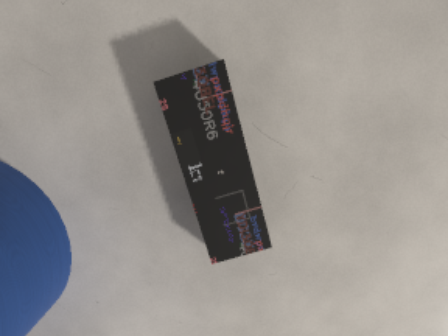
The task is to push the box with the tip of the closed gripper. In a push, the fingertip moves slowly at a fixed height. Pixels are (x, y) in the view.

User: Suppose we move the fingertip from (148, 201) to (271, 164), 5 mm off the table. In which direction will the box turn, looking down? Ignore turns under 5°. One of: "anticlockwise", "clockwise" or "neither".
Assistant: anticlockwise
